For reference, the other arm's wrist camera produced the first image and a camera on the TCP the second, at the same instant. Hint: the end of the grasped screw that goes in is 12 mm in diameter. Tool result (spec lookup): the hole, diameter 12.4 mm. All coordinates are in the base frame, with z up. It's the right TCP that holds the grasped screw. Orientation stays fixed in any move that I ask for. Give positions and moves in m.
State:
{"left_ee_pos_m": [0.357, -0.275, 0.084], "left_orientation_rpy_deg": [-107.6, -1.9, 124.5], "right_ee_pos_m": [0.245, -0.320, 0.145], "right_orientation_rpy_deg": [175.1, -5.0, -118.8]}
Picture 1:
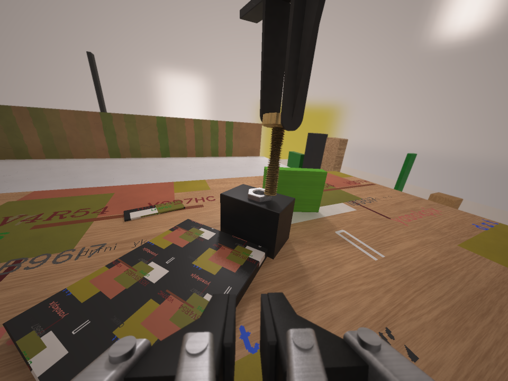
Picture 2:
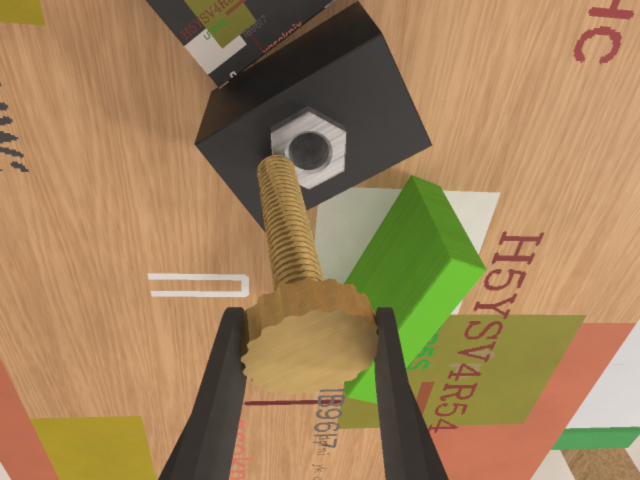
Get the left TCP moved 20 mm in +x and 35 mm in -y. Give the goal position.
[0.377, -0.310, 0.084]
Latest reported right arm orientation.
[175.1, -5.0, -118.8]
